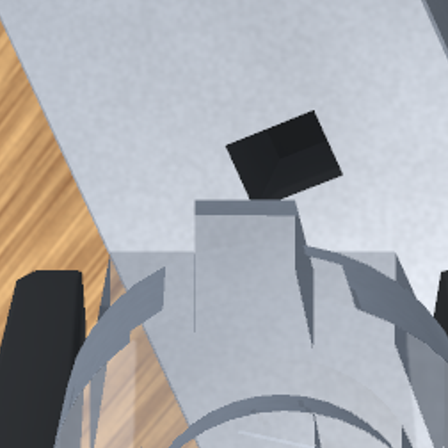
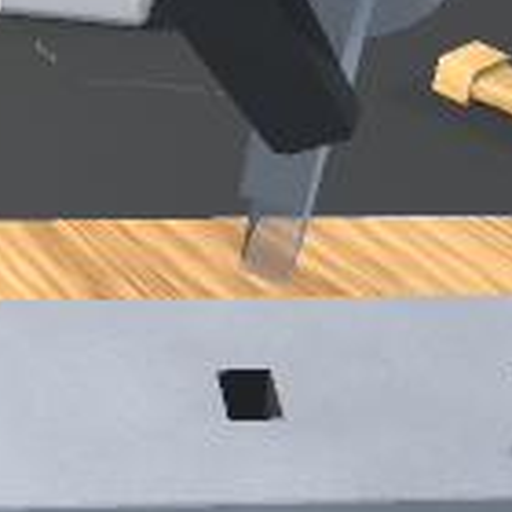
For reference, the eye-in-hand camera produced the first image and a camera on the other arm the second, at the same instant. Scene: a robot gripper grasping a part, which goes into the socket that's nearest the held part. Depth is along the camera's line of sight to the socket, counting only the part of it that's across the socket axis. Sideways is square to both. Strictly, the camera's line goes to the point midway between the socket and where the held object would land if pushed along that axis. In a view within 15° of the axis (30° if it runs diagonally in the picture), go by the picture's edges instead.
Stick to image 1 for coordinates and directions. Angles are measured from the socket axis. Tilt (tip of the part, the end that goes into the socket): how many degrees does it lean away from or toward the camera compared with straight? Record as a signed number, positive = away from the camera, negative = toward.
8°

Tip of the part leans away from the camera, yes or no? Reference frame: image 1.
Yes

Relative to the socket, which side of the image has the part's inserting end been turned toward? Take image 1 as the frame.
Left

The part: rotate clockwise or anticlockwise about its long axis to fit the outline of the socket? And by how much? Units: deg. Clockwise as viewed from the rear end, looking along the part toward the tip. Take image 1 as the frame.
Anticlockwise, 25 degrees

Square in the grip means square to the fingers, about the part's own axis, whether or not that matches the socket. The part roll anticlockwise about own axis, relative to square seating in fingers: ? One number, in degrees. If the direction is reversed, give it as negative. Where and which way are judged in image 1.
0
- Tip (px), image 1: [244, 233]
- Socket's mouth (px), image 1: [283, 160]
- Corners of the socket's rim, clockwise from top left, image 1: [225, 145], [313, 109], [343, 175], [254, 209]
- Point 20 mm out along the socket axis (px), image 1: [249, 230]
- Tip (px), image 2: [271, 254]
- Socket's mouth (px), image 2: [249, 394]
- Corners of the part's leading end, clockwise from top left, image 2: [257, 223], [305, 236], [287, 286], [237, 271]
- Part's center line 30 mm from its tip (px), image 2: [320, 35]
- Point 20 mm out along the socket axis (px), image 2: [272, 257]
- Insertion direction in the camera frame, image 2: [-0.01, 0.79, 0.62]
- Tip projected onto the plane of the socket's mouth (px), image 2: [249, 392]
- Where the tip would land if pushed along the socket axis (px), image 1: [280, 161]

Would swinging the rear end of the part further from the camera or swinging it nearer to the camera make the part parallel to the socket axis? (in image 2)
Further
